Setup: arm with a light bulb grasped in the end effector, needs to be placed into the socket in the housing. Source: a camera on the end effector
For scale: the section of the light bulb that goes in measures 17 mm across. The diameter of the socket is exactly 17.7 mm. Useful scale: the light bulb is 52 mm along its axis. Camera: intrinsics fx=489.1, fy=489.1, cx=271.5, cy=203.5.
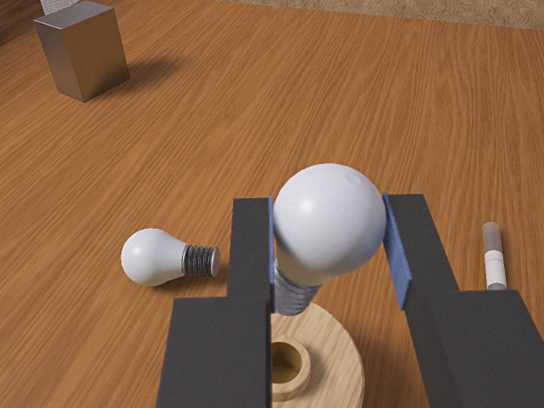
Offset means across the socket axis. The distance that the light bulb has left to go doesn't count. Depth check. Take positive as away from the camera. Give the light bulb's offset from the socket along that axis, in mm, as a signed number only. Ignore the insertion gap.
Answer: +1
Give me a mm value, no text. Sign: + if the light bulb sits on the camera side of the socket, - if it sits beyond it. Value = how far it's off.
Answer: -1
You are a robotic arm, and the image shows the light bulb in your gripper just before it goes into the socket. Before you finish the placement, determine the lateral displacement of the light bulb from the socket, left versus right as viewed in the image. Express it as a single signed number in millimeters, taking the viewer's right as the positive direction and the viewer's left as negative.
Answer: +2 mm
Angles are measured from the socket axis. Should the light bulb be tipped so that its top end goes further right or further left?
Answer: left
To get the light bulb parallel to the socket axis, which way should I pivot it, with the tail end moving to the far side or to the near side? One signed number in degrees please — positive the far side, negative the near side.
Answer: 1
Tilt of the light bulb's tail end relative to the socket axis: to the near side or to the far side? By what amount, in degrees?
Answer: 1 degree to the near side
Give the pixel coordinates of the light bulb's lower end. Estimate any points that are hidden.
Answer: (284, 295)
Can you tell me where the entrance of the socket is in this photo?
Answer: (278, 362)
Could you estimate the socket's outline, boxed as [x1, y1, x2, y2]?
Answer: [255, 341, 302, 383]
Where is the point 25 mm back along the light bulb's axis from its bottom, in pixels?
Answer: (313, 246)
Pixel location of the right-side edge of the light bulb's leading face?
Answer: (306, 300)
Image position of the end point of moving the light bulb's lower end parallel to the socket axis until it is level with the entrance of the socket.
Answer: (284, 359)
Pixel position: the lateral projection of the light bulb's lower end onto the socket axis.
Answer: (277, 298)
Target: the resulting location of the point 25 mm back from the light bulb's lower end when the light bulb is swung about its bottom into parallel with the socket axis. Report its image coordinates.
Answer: (283, 241)
